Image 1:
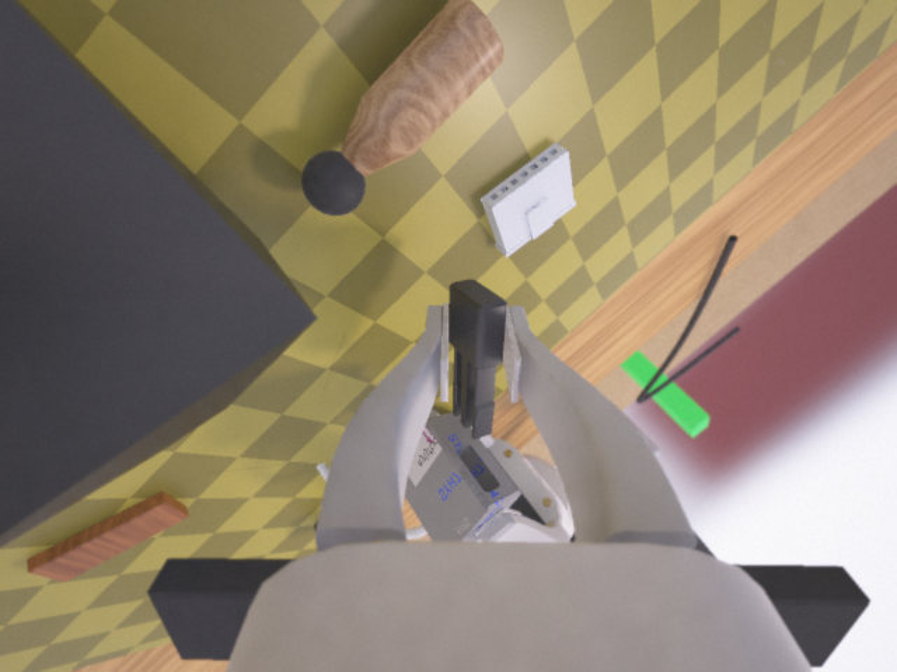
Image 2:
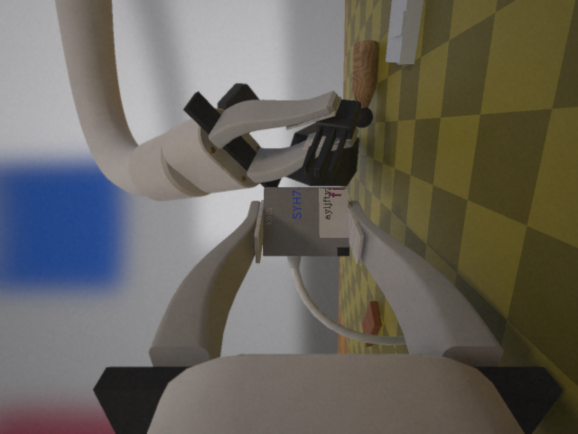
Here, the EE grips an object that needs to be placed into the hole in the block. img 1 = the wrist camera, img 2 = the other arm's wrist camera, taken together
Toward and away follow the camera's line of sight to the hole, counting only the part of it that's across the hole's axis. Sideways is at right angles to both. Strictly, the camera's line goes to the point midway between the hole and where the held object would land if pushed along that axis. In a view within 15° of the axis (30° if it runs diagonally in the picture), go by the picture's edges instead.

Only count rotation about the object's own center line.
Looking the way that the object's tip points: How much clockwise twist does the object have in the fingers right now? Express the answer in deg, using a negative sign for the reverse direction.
-27

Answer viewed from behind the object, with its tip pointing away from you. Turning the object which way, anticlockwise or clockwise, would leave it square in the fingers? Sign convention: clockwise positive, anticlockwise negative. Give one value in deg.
27

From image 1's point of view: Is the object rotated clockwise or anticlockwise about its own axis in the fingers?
anticlockwise
